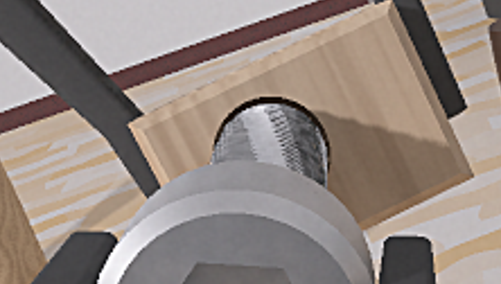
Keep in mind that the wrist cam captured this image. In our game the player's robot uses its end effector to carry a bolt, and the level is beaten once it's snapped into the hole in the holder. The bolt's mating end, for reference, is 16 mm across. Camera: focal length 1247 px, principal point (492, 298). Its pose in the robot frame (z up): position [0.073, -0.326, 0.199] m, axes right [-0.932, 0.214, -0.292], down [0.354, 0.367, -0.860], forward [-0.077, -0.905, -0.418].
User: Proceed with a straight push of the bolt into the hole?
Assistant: No. Swing the bolt's tail end 6° up in the image, pivoting on its tip. Then push it straight in.

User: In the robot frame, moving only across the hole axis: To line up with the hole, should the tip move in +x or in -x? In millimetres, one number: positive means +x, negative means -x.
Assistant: 0.1

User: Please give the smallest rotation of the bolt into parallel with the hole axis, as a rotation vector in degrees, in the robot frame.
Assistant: [5, -1, 4]

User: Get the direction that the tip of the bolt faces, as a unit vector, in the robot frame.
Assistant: [-0.06, -0.99, -0.10]

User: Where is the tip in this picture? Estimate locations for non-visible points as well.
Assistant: (273, 155)

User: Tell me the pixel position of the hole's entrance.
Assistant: (272, 155)

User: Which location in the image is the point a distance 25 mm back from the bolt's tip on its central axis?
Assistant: (265, 194)

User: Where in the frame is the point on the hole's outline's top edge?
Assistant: (270, 96)

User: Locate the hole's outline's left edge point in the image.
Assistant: (213, 155)

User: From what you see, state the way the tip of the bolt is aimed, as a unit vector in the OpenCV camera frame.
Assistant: [-0.13, -0.30, 0.94]

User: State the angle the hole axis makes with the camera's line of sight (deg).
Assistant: 5

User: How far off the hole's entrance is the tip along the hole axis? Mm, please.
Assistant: Unclear when looking along the axis: probably 0 to 8 mm. A side view would settle it.

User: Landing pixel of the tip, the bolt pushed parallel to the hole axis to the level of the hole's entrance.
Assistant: (273, 154)

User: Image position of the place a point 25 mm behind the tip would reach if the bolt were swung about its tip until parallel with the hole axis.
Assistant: (270, 173)

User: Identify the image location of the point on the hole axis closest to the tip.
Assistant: (272, 155)

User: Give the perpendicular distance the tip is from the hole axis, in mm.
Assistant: 0.1
